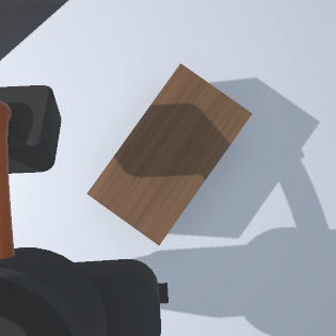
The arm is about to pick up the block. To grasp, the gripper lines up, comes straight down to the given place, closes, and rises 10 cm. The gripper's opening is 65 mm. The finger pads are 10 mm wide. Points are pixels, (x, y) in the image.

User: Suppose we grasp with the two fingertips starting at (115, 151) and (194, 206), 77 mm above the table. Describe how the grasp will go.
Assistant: The fingers miss it, and close on air.
